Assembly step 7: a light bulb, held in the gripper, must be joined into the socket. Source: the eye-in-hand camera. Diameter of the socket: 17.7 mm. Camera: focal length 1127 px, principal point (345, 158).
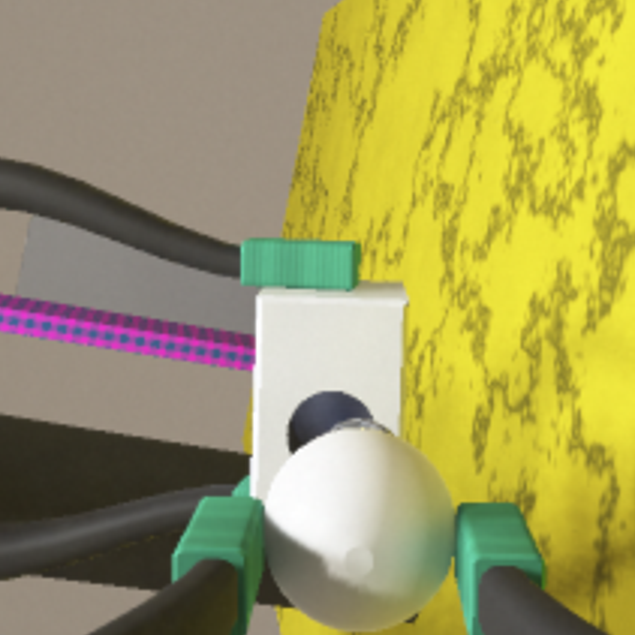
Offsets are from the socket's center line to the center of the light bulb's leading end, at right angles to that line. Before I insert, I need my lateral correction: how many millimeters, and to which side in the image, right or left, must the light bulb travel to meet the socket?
5.7 mm, left
